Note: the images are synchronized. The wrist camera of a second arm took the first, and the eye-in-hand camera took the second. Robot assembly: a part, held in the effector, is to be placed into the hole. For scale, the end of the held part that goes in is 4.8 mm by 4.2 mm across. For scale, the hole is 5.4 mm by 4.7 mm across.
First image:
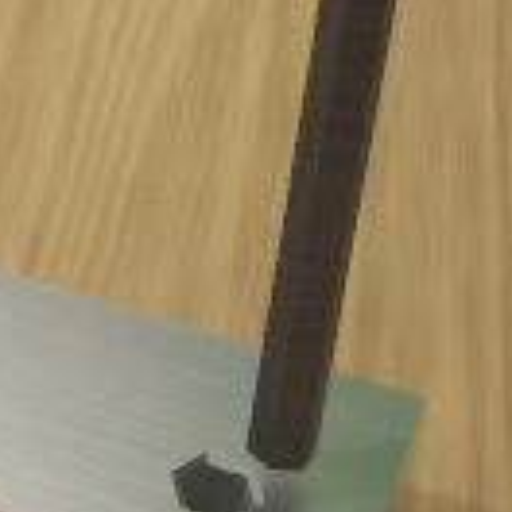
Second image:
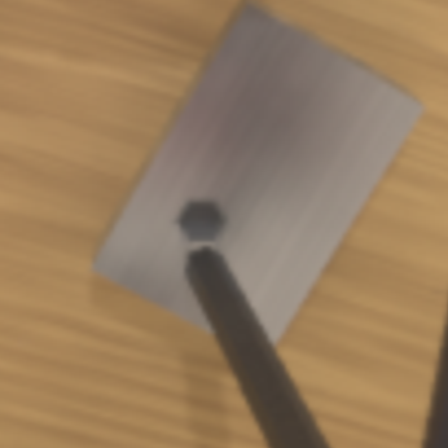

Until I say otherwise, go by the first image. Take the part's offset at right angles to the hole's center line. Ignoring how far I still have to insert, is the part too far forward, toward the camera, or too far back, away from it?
It's too far back.
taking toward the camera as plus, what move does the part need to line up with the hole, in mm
+2 mm
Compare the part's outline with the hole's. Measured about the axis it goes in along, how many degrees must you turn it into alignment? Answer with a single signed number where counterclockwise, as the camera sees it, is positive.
-23 degrees
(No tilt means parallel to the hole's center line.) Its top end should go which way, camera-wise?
Toward the camera.
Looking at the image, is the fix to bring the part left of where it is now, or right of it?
The fix is to bring it left.
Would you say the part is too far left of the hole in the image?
No
